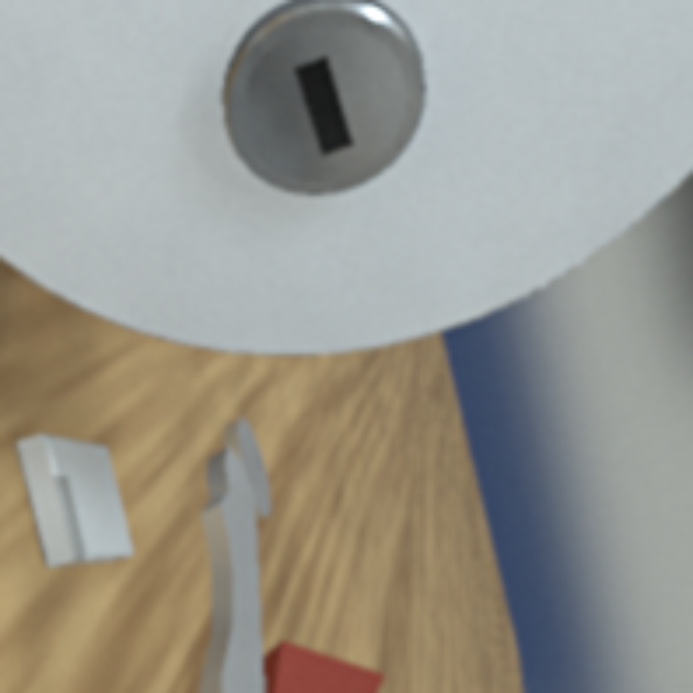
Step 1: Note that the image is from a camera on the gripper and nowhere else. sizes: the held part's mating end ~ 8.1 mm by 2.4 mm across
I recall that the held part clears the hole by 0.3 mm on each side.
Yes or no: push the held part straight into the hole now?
No. Roll the held part 13 degrees clockwise, as seen from its rear end. Shift the held part 1.16 cm to the right and 3.51 cm nearer to the camera. Then push it straight in.
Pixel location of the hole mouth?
(324, 107)
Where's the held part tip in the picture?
(224, 458)
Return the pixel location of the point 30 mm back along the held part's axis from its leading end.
(231, 686)
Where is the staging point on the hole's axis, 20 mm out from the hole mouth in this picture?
(341, 249)
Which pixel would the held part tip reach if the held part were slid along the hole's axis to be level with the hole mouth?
(223, 423)
